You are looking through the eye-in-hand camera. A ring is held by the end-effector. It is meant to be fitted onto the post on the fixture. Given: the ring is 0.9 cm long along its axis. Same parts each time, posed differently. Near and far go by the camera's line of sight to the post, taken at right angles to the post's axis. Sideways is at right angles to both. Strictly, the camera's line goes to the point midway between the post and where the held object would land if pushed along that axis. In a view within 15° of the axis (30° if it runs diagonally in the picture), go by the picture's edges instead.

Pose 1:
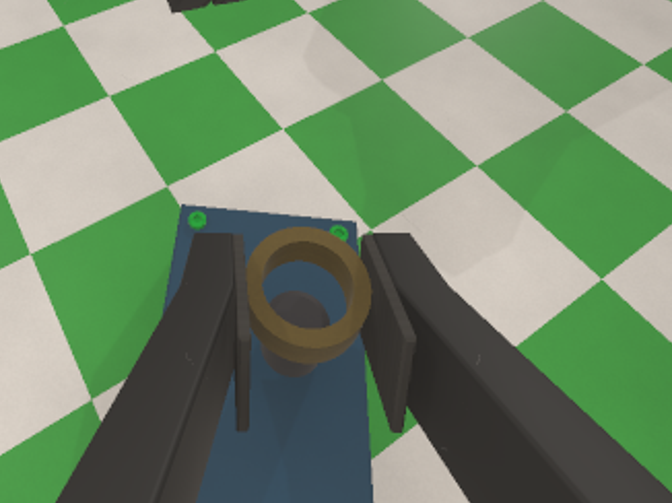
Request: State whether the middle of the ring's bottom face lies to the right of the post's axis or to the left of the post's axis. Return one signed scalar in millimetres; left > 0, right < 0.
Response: 0

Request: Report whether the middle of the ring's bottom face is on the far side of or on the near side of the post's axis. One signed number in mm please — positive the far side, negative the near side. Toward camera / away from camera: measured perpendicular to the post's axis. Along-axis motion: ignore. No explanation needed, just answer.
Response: 0

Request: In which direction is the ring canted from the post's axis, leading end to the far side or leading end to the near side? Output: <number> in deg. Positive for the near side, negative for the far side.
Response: 0

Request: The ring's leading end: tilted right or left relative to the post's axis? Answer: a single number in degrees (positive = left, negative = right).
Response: 0

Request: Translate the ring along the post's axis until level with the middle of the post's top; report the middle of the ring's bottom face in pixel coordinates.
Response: (297, 319)

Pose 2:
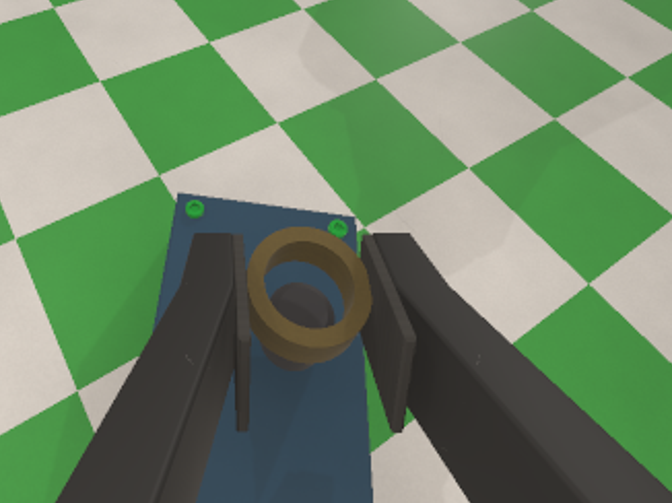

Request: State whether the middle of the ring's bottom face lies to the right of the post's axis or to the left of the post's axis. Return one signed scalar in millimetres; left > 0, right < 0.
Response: 1

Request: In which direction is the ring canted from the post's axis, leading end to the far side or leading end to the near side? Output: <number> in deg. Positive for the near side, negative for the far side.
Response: 0

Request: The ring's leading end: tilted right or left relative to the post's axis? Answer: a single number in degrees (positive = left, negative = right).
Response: 0

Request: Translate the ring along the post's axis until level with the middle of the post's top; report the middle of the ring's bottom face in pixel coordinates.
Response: (296, 310)

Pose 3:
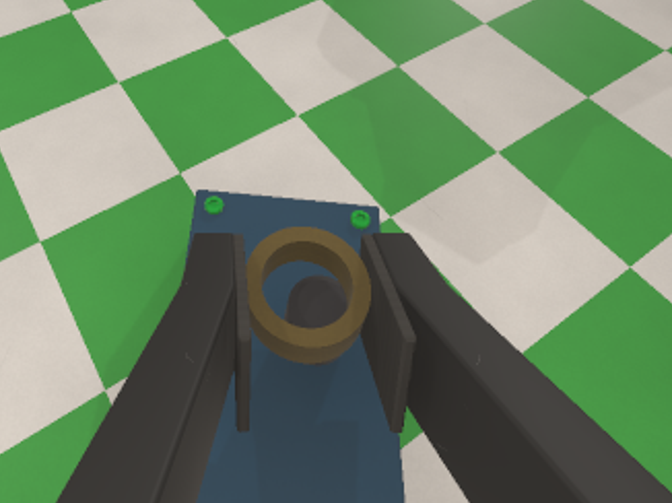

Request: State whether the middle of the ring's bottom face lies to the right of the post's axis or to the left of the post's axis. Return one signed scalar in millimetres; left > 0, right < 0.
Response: 4

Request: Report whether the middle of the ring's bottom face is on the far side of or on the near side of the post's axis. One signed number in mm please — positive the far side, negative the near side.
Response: -2

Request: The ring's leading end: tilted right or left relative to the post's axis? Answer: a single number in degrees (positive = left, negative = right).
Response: -2

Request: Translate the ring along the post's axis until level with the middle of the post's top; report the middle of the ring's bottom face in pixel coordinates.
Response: (302, 305)

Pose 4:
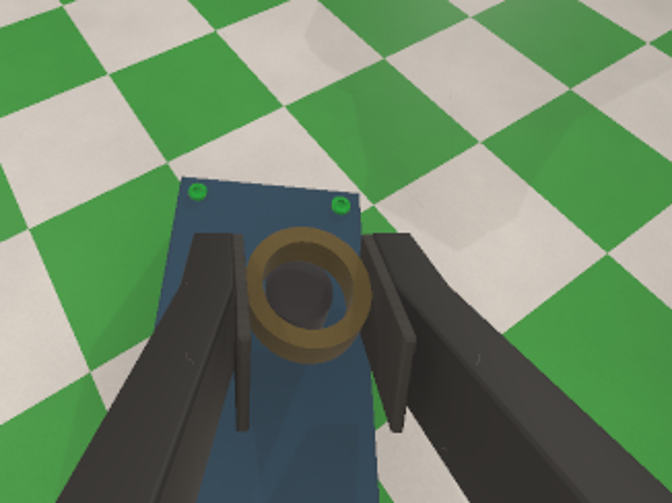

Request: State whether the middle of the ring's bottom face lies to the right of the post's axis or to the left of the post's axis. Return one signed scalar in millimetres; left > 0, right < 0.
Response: -1

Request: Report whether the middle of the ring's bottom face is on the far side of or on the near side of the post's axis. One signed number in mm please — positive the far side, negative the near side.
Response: -4

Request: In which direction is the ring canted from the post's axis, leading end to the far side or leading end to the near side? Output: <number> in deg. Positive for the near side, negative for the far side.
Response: 0

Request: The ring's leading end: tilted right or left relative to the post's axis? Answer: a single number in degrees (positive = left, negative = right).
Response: 1

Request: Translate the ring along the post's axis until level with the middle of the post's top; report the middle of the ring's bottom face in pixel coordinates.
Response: (301, 305)
